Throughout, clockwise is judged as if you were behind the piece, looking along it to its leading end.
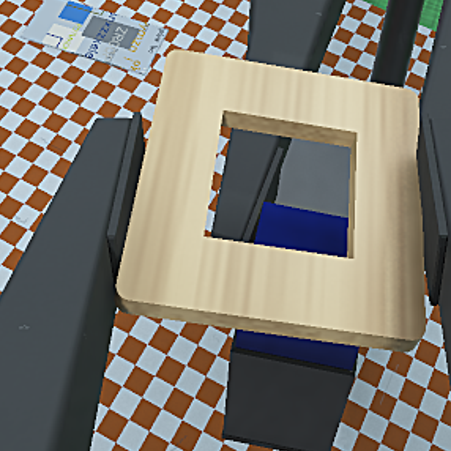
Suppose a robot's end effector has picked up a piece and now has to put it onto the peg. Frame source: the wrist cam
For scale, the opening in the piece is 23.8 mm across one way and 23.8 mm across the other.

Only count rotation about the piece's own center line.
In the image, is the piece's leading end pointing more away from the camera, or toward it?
Away
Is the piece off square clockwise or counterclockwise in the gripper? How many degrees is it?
Clockwise, 4°
